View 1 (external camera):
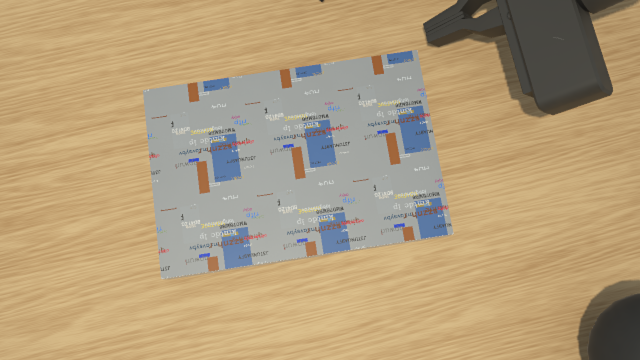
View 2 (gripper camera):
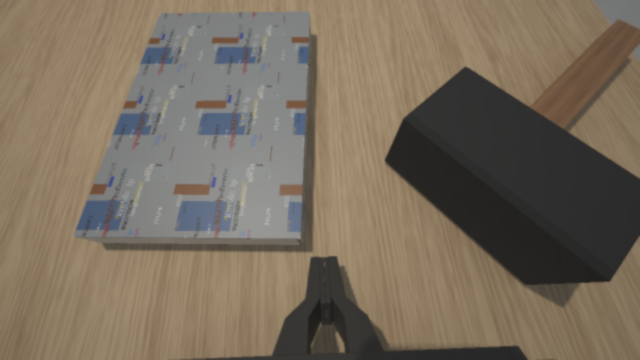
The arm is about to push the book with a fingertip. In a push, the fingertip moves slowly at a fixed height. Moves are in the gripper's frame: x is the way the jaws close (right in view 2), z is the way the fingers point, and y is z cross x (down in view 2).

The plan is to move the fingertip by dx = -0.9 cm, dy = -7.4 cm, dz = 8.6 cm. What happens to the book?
It slides along with almost no turn.
